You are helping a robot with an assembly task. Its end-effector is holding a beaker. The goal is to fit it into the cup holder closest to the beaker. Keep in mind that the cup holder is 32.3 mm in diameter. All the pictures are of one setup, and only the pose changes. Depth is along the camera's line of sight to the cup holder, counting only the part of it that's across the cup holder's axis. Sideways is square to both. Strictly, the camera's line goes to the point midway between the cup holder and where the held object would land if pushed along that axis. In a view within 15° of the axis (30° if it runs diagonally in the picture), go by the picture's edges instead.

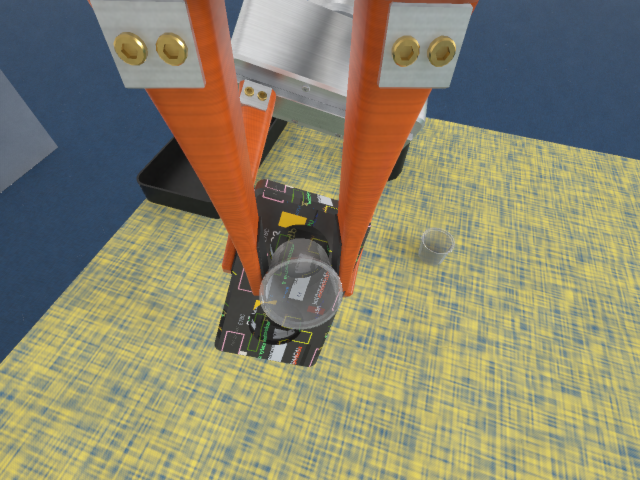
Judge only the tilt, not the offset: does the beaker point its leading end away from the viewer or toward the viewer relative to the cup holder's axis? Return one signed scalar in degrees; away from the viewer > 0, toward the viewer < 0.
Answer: 0
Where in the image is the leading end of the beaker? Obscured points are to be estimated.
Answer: [300, 264]
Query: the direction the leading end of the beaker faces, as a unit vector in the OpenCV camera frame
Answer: [-0.09, -0.40, 0.91]

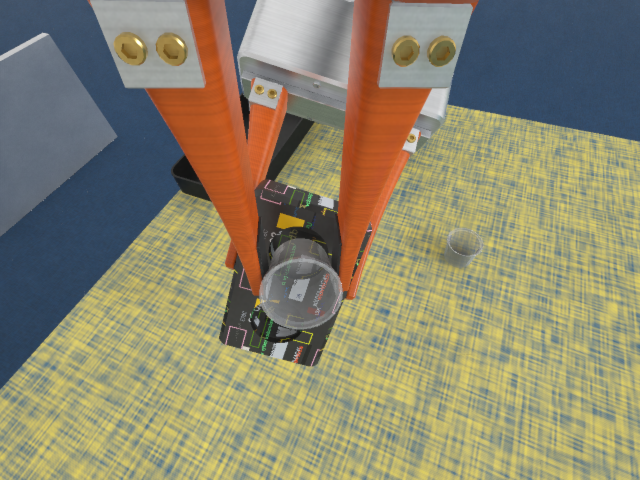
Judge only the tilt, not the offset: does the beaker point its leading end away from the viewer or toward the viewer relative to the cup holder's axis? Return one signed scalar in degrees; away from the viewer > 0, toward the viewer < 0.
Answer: 3
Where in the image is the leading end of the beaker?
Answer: [300, 264]
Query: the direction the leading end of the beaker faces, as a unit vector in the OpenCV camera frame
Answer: [-0.09, -0.40, 0.91]

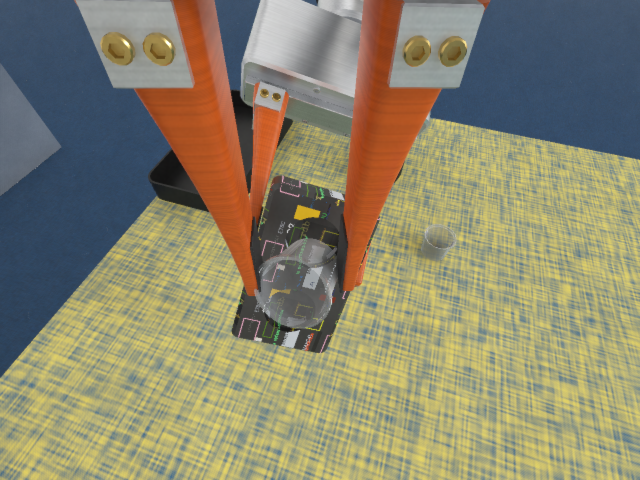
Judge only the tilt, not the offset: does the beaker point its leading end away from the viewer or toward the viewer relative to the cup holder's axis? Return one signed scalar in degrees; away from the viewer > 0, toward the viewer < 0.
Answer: 3
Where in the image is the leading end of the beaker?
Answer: [311, 264]
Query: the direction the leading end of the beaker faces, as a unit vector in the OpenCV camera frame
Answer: [0.27, -0.38, 0.89]

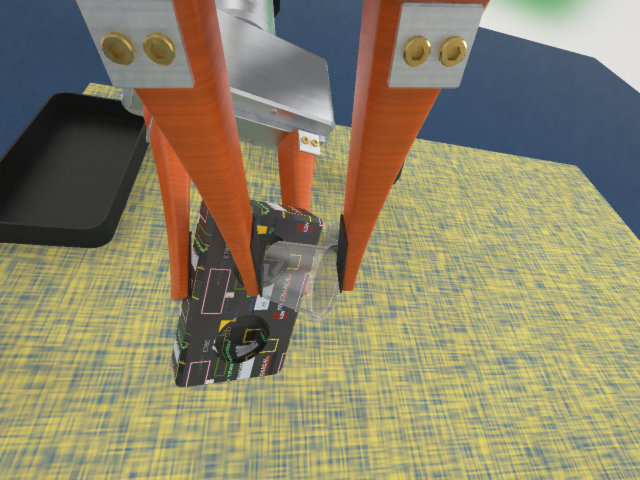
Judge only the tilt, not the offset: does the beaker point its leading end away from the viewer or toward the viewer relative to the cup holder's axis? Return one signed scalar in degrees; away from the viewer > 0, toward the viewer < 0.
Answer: -20
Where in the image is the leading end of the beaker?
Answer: [275, 270]
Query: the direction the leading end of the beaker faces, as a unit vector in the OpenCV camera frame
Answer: [-0.91, -0.17, 0.39]
